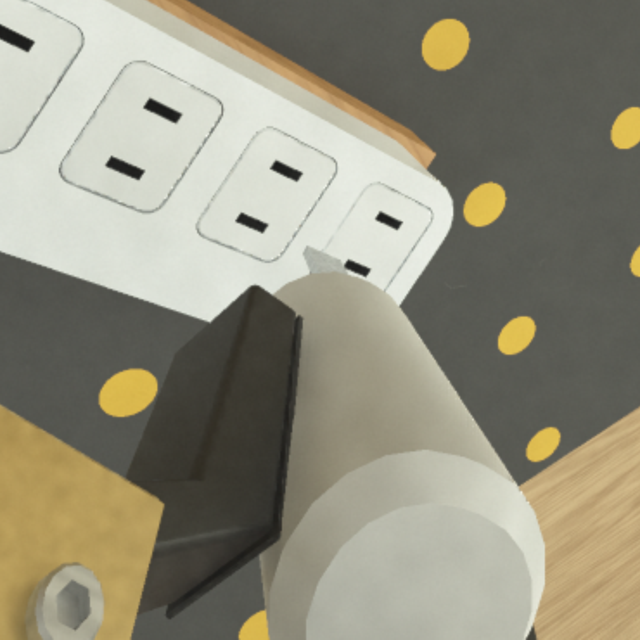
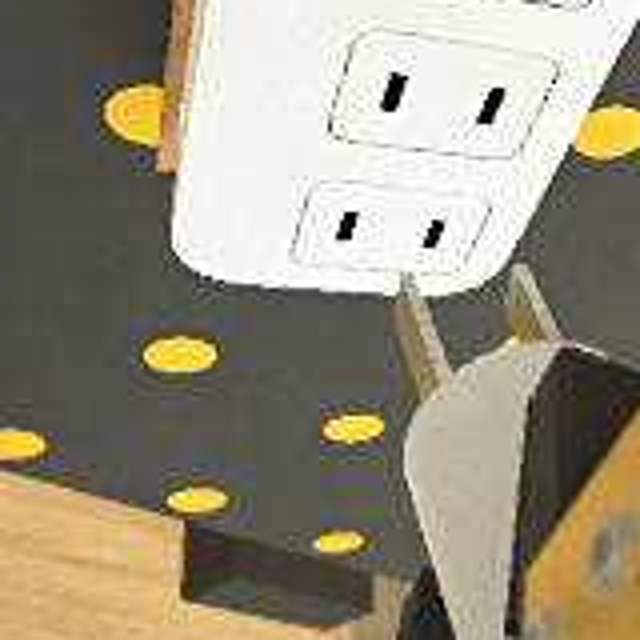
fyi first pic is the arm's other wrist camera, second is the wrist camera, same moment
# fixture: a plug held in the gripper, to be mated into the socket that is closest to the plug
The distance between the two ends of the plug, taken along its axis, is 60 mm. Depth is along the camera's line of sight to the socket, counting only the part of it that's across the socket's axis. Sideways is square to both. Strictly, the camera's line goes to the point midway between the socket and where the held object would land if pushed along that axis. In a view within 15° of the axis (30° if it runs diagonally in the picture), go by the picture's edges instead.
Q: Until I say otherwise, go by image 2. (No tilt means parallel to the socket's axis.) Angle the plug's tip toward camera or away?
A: toward

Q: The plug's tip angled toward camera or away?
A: away

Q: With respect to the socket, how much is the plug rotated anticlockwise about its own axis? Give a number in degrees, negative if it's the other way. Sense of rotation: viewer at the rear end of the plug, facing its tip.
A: 5

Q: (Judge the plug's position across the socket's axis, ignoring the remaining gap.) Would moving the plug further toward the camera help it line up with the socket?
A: No

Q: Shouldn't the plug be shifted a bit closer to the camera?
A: No

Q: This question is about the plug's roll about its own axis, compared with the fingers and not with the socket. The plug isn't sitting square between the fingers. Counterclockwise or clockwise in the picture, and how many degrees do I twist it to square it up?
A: Clockwise, 13°

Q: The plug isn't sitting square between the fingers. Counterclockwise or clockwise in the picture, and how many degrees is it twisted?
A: Counterclockwise, 13°

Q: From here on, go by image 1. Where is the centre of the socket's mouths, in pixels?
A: (269, 197)

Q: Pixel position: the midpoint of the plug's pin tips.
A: (303, 291)

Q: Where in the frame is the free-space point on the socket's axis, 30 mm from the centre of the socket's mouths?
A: (318, 288)

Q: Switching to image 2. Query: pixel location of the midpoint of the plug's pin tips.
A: (459, 287)

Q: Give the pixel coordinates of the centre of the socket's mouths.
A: (443, 99)

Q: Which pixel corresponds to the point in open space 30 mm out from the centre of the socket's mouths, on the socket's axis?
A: (465, 298)

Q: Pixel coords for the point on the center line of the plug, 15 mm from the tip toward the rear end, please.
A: (499, 385)

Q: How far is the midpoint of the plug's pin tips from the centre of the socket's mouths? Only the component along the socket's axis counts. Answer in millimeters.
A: 30 mm

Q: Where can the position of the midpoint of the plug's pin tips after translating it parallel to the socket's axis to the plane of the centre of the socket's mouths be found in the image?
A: (437, 87)

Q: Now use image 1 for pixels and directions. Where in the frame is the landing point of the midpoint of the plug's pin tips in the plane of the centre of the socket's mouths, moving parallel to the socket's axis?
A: (257, 198)

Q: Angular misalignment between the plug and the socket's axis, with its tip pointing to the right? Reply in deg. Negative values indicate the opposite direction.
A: 3
